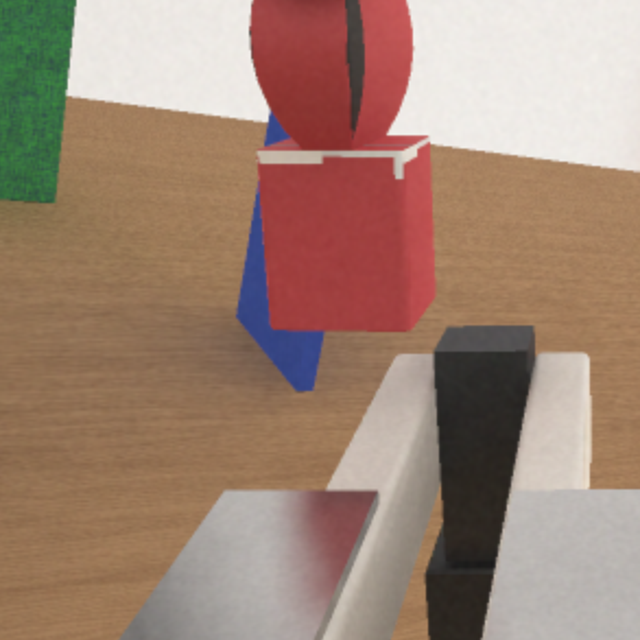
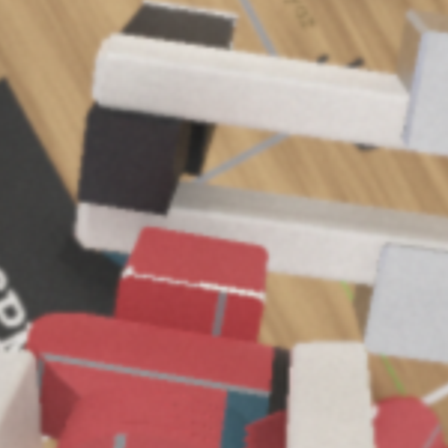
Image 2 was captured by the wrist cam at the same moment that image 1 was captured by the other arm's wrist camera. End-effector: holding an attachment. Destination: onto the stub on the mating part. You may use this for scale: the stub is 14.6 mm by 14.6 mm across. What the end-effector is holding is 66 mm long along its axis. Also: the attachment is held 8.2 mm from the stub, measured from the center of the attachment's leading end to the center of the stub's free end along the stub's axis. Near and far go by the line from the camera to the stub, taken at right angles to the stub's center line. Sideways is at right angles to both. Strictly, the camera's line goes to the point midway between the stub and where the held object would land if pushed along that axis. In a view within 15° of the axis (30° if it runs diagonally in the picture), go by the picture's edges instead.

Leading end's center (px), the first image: (357, 312)
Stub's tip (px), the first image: (485, 338)
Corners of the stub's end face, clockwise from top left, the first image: (447, 326), (534, 325), (527, 351), (433, 351)
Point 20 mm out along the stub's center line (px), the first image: (480, 214)
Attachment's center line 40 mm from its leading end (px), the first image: (341, 29)
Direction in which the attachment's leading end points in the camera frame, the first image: [0.01, 0.96, 0.27]
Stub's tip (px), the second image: (126, 165)
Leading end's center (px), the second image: (195, 296)
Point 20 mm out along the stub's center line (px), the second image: (109, 199)
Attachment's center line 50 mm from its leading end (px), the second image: (165, 427)
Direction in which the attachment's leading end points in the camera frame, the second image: [0.02, -0.28, 0.96]
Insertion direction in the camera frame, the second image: [0.03, -0.30, 0.95]
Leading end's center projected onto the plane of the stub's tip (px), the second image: (199, 278)
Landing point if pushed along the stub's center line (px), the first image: (361, 365)
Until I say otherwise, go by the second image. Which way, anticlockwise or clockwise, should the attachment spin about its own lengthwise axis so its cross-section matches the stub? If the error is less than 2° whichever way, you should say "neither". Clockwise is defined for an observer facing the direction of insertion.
neither
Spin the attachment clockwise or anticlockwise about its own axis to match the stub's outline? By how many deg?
Anticlockwise, 0.9°
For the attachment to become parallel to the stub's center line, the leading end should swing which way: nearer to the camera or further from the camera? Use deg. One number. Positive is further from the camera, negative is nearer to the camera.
-1.2
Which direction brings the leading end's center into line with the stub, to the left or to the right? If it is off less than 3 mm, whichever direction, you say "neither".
Left
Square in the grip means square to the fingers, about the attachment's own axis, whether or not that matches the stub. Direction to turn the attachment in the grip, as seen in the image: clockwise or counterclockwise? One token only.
counterclockwise
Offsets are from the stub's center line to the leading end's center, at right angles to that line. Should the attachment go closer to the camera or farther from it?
Closer
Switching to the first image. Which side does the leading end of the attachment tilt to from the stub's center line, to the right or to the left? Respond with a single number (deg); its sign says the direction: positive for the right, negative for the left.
-1.0
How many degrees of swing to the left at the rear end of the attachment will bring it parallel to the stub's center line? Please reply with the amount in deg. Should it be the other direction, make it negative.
+1.0
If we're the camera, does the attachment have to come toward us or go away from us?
away from us
